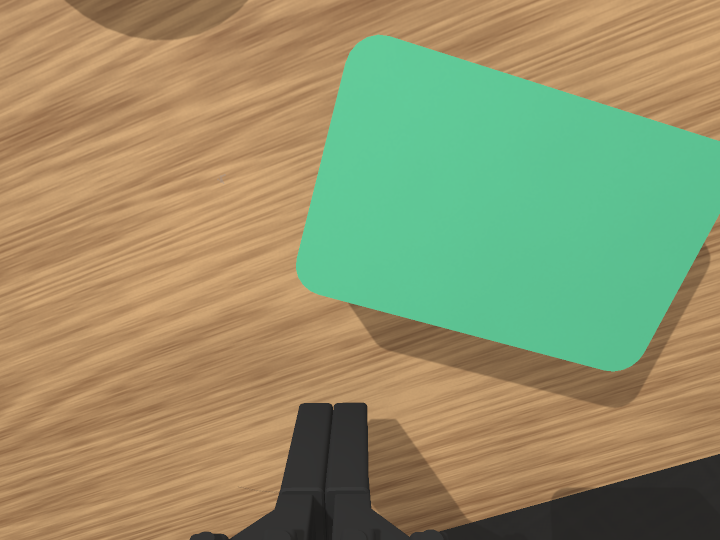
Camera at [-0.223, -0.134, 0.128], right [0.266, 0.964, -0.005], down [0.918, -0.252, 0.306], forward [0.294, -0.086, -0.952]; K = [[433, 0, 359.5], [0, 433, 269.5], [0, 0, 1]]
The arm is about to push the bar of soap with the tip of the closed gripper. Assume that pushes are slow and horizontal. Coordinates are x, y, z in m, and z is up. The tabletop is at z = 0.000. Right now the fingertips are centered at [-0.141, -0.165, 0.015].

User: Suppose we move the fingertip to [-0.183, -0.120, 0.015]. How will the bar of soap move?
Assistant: It slides along with almost no turn.

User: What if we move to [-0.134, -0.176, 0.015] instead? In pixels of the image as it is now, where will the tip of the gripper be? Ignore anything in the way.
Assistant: [308, 453]

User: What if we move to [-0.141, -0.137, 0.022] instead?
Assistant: [427, 421]

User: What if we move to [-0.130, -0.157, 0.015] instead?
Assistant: [369, 451]
